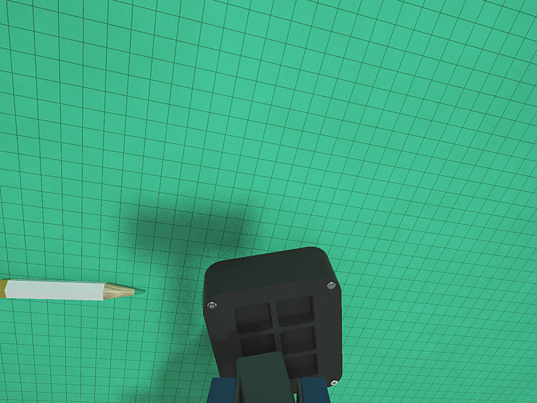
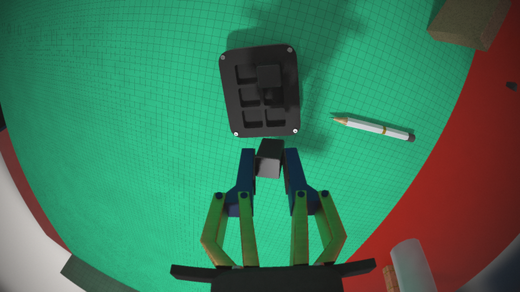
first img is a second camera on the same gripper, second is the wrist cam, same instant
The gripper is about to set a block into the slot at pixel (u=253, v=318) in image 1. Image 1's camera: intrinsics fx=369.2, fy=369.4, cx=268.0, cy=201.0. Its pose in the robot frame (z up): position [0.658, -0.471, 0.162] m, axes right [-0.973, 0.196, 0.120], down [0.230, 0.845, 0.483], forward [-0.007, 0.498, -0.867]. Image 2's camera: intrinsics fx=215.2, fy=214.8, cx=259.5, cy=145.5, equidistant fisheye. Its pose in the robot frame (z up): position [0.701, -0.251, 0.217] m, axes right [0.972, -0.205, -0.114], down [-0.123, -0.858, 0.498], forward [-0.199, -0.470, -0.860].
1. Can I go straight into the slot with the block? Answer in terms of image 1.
No. Tilt the block's rear end 5° left, pivoting on its tip. Turn it 6° counterclockwise, as seen from its rear end. Shift the block 1.16 cm farther from the camera. Then slide it straight in.

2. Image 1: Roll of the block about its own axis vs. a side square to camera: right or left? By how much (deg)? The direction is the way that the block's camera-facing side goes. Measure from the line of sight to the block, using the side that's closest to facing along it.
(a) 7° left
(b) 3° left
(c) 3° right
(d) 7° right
d
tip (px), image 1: (259, 368)
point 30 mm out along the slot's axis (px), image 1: (258, 370)
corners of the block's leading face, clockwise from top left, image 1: (237, 358), (280, 350), (279, 378), (238, 386)
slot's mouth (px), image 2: (275, 117)
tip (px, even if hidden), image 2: (273, 148)
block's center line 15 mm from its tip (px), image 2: (270, 158)
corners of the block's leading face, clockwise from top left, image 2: (262, 138), (284, 139), (283, 157), (262, 155)
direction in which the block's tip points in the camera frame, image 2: [0.20, -0.50, 0.84]
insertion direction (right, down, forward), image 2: [0.11, -0.50, 0.86]
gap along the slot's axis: 3.79 cm
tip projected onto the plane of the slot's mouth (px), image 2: (275, 128)
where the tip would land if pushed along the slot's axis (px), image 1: (251, 302)

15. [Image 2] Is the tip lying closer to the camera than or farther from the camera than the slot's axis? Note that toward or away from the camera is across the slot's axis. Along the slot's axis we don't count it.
farther

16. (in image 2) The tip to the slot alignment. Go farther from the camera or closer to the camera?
closer
